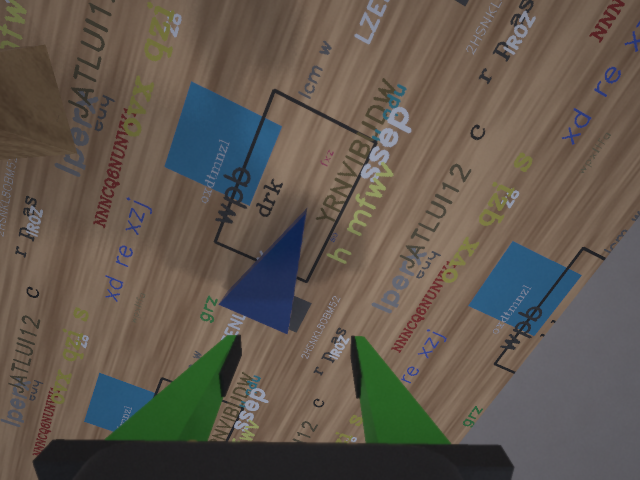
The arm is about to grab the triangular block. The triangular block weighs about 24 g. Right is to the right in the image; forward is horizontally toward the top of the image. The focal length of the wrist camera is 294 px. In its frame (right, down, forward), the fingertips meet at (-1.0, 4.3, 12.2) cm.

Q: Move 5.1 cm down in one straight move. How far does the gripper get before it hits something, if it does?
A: About 4.5 cm

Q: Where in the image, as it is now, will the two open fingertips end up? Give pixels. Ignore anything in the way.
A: (264, 290) and (342, 290)

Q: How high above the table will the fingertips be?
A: 1.1 cm

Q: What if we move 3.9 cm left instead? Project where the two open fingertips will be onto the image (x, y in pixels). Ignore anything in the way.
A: (146, 343) and (255, 345)

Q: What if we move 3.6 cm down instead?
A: (259, 302) and (344, 303)

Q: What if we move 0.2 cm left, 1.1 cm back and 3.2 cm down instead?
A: (255, 325) and (340, 326)
